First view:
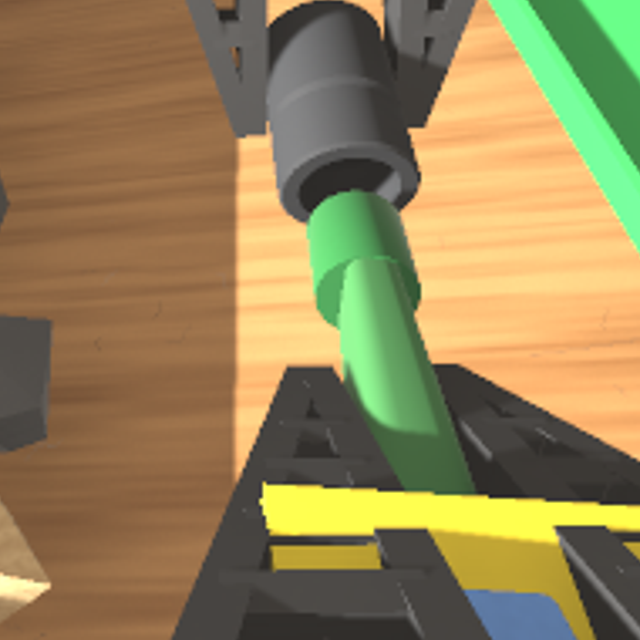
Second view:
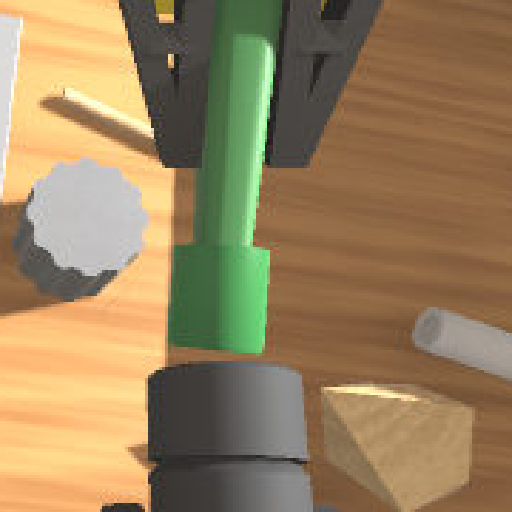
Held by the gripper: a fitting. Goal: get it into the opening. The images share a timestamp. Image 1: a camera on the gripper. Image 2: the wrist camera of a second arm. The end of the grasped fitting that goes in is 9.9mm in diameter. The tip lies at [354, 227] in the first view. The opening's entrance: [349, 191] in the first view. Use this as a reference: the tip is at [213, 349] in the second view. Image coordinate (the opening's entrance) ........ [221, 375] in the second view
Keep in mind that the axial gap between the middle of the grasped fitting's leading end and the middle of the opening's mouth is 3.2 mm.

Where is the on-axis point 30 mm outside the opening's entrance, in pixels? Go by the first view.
[407, 483]
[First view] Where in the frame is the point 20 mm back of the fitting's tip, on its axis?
[383, 376]
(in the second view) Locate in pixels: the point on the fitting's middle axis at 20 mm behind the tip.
[227, 158]
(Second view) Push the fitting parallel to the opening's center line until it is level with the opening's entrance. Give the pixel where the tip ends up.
[214, 379]
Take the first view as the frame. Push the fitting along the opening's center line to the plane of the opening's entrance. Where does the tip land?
[349, 203]
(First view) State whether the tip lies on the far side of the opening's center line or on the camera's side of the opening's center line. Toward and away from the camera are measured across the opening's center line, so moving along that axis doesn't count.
Far side
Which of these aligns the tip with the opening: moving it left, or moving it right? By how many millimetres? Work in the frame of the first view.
0.3 mm right
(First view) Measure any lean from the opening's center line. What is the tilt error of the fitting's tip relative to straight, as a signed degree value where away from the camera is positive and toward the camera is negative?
+16°
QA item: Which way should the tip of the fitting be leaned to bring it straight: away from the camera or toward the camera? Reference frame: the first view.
The tip should be leaned 16° toward the camera.
